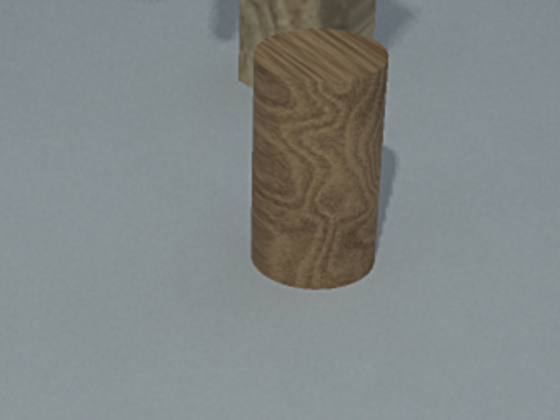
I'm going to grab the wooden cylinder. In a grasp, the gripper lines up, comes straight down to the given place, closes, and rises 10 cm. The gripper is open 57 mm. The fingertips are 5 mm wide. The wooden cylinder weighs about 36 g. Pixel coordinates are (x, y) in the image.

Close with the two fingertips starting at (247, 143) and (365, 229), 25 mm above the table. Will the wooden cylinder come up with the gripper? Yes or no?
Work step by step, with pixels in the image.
Way in: clear.
The fingers overlap it by 38 mm from their tips.
Width at the pads: 34 mm
Once gripped, the pads press on it head-on.
Weight: about 36 g
Center of mass: (316, 158), 4 mm horizontally from the middle of where it's gripped
The pads can hold that.
Answer: Yes
